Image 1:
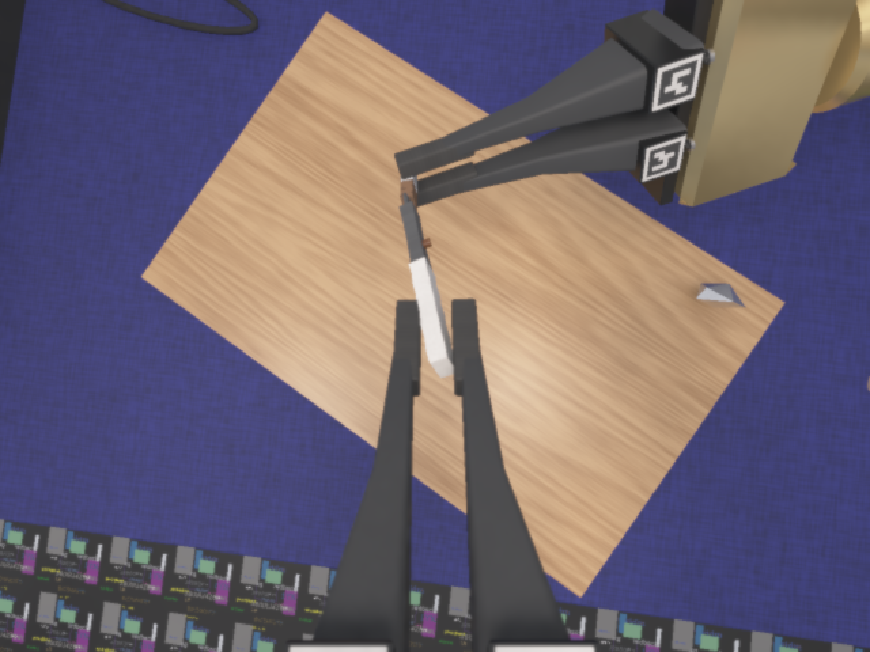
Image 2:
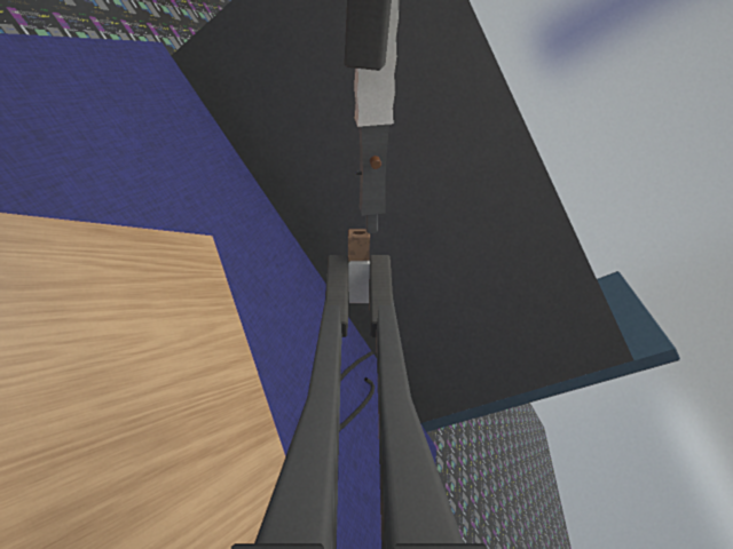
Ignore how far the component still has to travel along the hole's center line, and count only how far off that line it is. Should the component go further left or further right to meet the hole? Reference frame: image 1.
right
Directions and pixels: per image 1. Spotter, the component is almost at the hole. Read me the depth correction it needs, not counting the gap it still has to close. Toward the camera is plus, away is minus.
-4.1 mm
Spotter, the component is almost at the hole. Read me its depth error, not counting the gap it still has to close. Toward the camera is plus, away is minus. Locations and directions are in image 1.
+4.1 mm
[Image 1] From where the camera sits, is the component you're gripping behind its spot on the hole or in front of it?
In front
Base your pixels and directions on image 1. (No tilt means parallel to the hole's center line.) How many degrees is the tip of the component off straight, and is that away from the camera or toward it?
2°, away from the camera
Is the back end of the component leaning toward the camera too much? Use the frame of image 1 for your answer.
Yes
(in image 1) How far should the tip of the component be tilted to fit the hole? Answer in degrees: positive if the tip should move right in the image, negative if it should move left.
+8°
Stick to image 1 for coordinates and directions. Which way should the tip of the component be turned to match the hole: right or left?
Right
